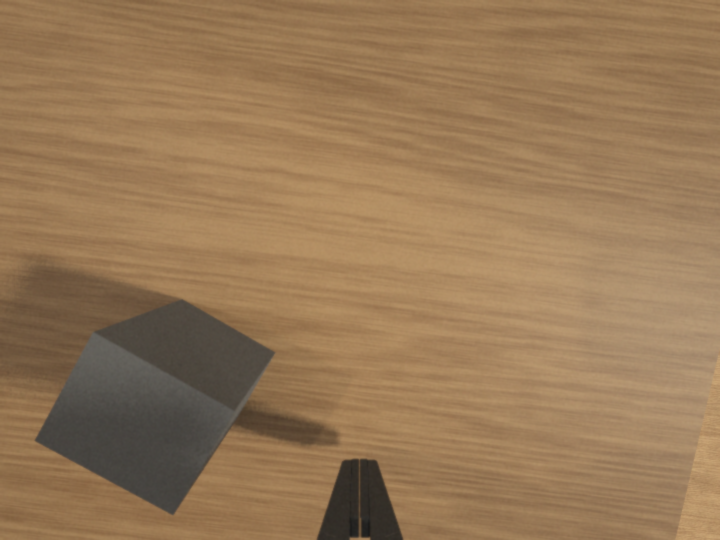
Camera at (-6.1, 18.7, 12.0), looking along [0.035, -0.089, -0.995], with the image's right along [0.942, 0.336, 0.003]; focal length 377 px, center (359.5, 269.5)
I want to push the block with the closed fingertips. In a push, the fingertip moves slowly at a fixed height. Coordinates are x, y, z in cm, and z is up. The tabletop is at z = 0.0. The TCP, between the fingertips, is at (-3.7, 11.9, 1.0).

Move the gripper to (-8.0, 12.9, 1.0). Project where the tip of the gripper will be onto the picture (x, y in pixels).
(237, 394)

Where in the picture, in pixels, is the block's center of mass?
(178, 388)

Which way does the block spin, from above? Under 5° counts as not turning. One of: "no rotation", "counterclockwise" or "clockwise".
no rotation

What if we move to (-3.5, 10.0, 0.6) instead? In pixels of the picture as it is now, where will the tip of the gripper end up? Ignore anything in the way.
(343, 515)
